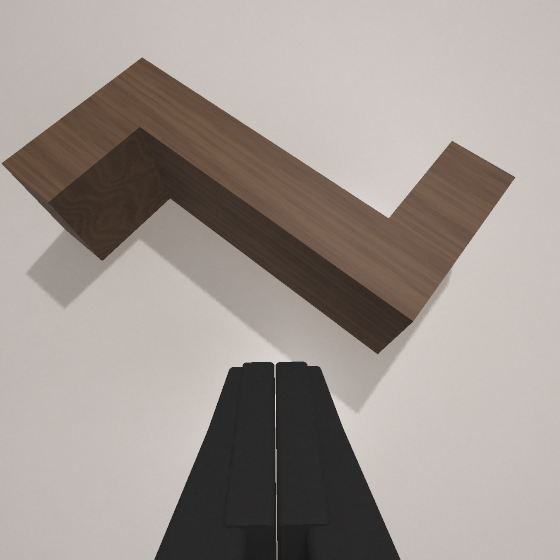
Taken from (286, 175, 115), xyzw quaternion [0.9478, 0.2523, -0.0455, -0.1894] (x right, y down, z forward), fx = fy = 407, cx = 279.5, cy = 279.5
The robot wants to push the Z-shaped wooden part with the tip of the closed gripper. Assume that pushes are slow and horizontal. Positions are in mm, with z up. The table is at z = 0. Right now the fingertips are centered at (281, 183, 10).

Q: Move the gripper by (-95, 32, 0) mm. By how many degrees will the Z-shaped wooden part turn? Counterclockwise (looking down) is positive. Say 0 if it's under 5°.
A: -21

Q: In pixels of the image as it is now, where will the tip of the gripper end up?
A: (64, 159)
